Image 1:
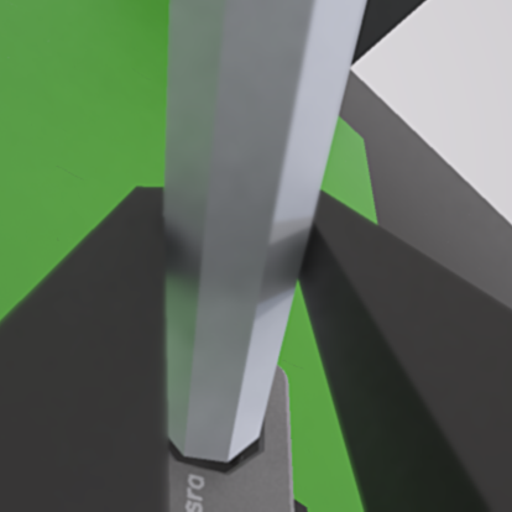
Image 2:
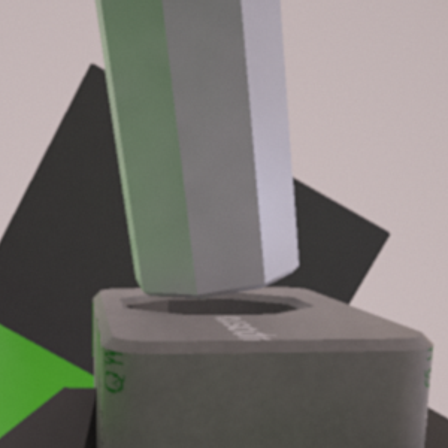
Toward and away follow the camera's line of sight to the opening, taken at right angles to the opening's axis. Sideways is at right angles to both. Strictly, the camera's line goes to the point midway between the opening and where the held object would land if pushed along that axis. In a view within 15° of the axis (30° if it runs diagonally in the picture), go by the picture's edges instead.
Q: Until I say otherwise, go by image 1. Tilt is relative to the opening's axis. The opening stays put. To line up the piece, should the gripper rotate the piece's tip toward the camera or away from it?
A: Rotate the tip 9° toward the camera.

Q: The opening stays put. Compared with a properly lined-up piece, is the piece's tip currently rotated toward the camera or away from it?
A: The tip is rotated 9° away from the camera.

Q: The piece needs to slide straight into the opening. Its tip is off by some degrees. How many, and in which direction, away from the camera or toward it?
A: 9 degrees, away from the camera.

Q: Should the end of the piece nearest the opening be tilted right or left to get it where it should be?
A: left

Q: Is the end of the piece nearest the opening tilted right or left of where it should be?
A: right

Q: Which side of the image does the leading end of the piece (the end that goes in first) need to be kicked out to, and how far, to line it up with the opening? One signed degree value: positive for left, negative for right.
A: 7°

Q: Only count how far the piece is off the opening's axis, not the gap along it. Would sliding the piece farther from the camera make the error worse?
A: No
